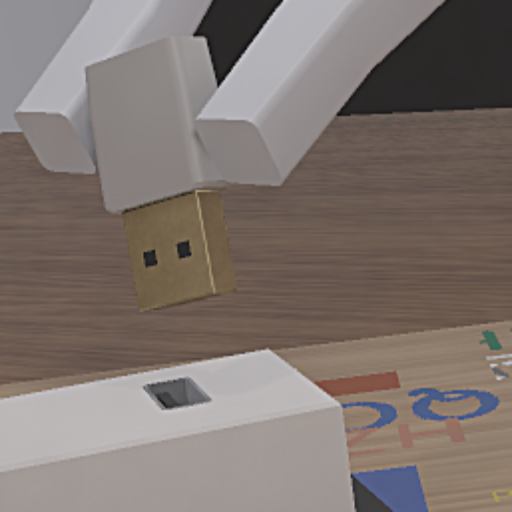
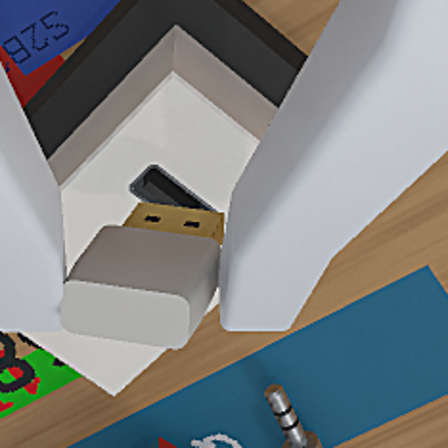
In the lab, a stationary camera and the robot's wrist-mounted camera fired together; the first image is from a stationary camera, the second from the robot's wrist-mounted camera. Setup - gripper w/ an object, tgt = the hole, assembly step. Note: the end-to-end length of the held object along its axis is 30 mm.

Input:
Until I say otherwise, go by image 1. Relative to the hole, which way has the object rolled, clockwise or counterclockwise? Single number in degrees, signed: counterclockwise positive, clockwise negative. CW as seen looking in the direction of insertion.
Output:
39
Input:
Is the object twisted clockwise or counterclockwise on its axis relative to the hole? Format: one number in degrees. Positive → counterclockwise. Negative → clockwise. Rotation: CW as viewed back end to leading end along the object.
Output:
39
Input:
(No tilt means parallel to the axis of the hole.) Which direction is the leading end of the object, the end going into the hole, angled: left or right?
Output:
right
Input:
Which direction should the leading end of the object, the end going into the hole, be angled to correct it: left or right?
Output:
left
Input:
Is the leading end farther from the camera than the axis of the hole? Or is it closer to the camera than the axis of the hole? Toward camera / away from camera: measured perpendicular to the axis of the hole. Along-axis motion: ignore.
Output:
Farther
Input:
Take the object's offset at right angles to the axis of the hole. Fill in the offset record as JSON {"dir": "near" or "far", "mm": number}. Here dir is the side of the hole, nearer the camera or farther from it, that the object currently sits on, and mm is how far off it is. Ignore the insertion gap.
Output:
{"dir": "far", "mm": 1.8}
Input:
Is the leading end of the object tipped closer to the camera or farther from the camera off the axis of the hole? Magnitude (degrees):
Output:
Closer, 15°
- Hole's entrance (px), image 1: (176, 393)
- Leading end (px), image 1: (188, 301)
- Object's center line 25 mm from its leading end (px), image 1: (151, 92)
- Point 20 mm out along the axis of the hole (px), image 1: (153, 223)
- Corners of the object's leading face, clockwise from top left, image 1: (137, 312), (214, 293), (239, 291), (162, 309)
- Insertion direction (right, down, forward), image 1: [0.13, 0.98, 0.12]
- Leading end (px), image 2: (180, 222)
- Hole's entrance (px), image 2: (175, 202)
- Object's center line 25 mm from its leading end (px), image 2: (134, 297)
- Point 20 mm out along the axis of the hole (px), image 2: (170, 282)
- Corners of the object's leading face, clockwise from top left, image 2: (138, 200), (225, 212), (223, 243), (137, 231)
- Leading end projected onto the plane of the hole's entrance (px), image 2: (182, 183)
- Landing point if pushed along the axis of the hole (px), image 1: (199, 386)
